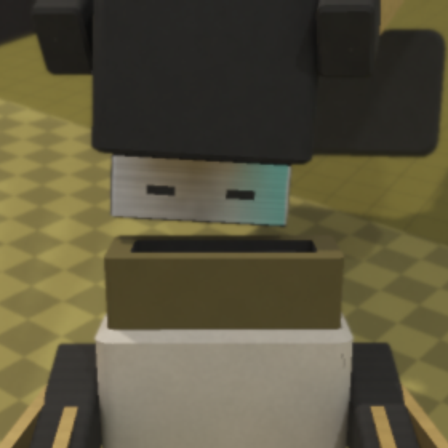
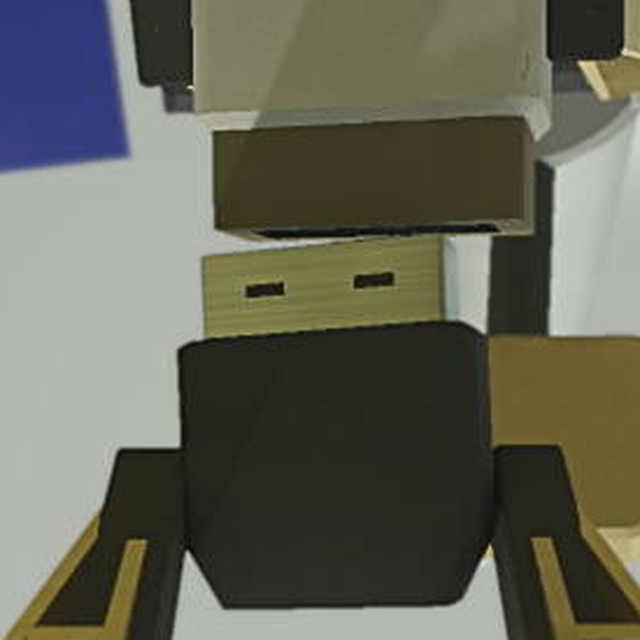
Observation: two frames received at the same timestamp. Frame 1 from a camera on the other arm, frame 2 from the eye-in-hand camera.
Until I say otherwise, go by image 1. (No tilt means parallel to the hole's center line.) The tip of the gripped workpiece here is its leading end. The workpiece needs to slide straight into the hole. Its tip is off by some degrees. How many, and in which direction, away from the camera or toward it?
5 degrees, toward the camera.

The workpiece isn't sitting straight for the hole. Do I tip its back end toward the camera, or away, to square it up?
Toward

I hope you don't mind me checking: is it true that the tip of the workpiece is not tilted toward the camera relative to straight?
No

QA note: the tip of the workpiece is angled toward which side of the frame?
Left

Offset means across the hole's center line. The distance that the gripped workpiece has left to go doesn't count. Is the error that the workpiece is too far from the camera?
Yes

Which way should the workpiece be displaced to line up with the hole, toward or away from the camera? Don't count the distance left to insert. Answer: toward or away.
toward

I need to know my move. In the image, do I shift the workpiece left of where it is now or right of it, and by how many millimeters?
Right of it, 3 mm

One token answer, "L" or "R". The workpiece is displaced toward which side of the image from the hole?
L
